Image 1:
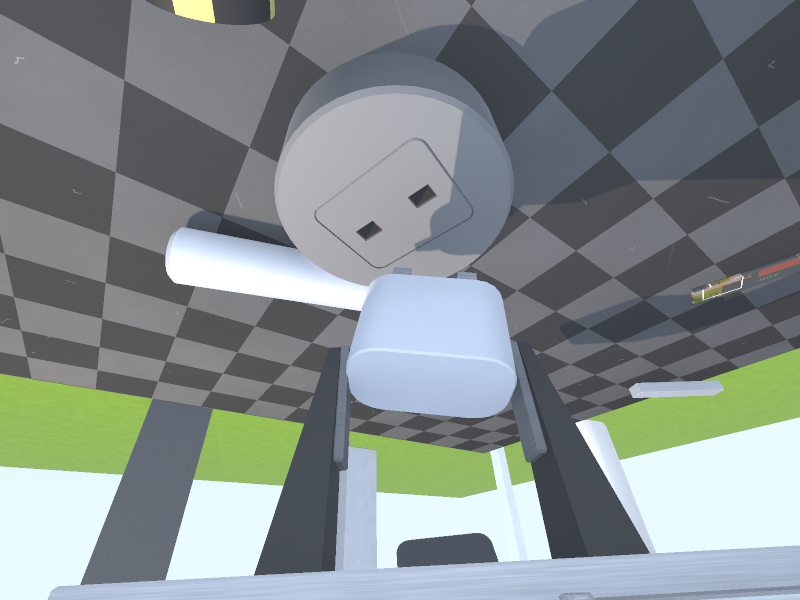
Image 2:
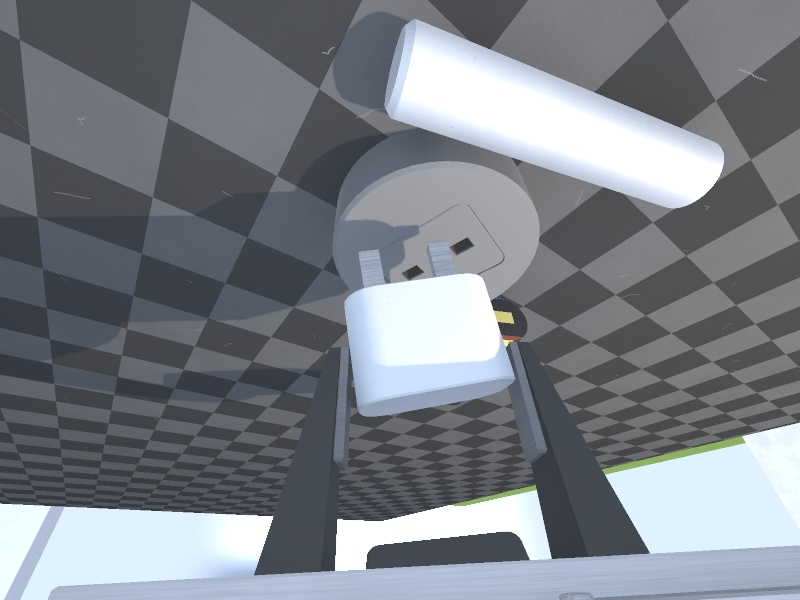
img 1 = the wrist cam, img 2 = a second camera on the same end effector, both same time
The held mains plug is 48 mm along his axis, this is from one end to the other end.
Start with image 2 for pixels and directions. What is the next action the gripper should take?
Swing the held mains plug's back end 7° left and 13° towards the camera, pivoting on its tip. Roll it 38° counterclockwise, as seen from its back end. Move the held mains plug 11 mm right and 18 mm away from the camera. Then slide it straight in.
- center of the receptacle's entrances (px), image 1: x=394, y=214
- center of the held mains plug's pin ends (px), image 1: x=434, y=273
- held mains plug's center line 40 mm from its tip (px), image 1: x=430, y=361
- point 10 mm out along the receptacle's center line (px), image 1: x=395, y=235
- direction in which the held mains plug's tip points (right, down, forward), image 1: [0.10, -0.66, 0.75]
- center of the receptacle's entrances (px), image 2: x=436, y=260
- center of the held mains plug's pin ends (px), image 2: x=402, y=248
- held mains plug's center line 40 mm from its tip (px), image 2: x=429, y=369
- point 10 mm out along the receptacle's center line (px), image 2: x=438, y=279
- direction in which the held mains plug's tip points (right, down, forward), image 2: [-0.18, -0.89, 0.41]
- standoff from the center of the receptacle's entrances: 11 mm
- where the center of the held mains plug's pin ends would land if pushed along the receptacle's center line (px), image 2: x=401, y=225
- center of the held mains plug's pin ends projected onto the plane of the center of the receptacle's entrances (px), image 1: x=431, y=250
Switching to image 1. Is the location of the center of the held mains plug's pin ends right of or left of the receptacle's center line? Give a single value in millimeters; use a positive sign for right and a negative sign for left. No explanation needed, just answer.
11
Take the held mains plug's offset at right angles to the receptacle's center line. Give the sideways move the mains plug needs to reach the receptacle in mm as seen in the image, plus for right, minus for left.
-11 mm
